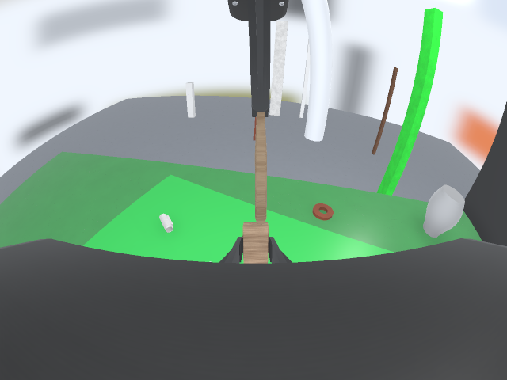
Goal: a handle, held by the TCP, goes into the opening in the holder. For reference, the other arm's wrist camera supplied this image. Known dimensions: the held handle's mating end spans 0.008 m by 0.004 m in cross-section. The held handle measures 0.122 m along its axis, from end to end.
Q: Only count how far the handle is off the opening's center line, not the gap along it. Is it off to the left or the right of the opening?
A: right
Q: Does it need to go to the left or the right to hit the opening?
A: left
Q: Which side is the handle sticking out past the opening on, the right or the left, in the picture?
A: right
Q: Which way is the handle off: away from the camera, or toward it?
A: toward
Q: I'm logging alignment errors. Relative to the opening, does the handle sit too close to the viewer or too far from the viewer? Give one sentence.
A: It sits too close to the viewer.
